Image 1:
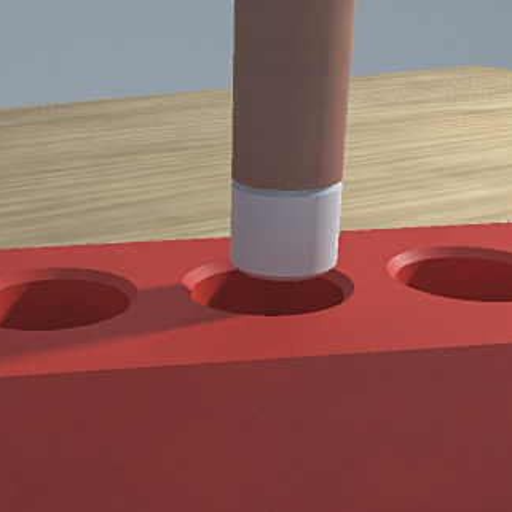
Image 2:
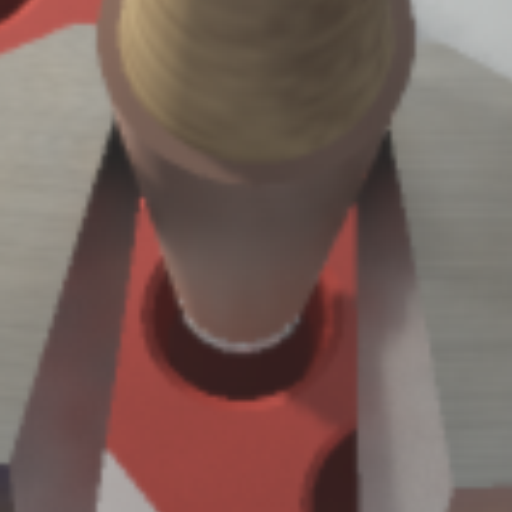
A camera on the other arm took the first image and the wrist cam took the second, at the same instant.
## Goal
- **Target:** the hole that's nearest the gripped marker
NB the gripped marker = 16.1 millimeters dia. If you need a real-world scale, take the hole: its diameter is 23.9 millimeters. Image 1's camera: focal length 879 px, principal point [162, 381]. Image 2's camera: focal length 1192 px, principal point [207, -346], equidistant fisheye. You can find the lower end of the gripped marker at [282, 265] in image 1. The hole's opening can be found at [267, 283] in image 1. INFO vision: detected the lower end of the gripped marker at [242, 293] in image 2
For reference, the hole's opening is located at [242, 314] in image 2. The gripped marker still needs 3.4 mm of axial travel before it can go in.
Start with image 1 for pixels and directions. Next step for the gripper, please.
It's lined up and straight, so slide it straight in.

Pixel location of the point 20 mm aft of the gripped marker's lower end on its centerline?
[288, 132]

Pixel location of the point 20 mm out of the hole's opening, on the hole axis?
[271, 155]

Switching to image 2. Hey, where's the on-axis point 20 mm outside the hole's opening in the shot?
[244, 296]

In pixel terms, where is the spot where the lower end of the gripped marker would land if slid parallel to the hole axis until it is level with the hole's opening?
[242, 296]

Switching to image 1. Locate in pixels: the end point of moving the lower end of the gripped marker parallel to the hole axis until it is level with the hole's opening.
[281, 286]
